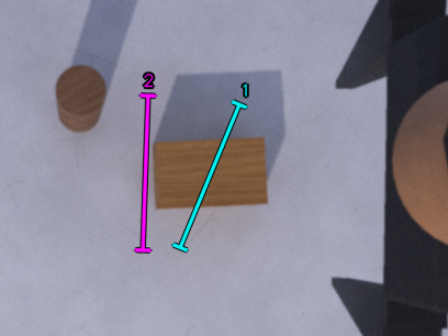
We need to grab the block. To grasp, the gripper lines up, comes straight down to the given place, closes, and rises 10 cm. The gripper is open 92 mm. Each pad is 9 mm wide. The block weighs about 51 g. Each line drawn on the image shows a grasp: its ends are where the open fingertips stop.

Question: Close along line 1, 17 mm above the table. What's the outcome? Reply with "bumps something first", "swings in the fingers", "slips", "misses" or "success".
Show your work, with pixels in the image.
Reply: Open fingertips: (180, 247) and (239, 104)
Way in: clear.
The fingers overlap it by 18 mm from their tips.
Width at the pads: 47 mm
Once gripped, the pads press on it about 20° from head-on.
Weight: about 51 g
Center of mass: (208, 174), 1 mm horizontally from the middle of where it's gripped
The pads can hold that.
Answer: success
